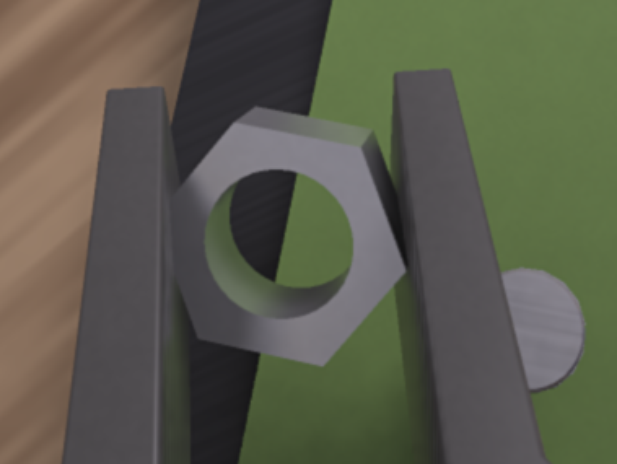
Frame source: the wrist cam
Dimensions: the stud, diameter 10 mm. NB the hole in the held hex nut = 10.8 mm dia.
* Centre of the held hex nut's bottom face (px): (297, 218)
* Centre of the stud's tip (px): (524, 330)
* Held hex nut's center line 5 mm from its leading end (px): (286, 233)
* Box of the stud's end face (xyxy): [464, 268, 585, 392]
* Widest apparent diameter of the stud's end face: 126 px
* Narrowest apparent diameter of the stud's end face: 119 px
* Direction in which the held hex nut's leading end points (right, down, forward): [0.16, -0.04, 0.99]
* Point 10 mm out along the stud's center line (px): (540, 325)

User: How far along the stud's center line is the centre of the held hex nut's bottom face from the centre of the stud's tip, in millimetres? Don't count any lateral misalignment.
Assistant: Can't tell exactly when looking along the axis: probably 3 to 16 mm. A side view would settle it.
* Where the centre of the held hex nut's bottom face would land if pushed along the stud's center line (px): (300, 227)

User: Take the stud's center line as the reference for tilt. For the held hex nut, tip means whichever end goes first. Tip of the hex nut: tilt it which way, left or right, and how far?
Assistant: 7.1° to the left

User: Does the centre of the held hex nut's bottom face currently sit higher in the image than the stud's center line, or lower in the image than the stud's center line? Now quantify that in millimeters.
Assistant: Higher, 8 mm

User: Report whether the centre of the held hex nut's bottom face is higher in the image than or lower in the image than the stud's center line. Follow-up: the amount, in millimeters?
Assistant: Higher, 8 mm

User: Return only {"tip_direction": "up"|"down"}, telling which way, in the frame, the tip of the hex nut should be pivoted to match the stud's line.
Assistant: {"tip_direction": "down"}

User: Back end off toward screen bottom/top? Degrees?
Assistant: Toward screen bottom, 18.5°

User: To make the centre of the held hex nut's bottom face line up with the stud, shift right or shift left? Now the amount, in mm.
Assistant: Right, 18 mm
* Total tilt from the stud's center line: 19.9°
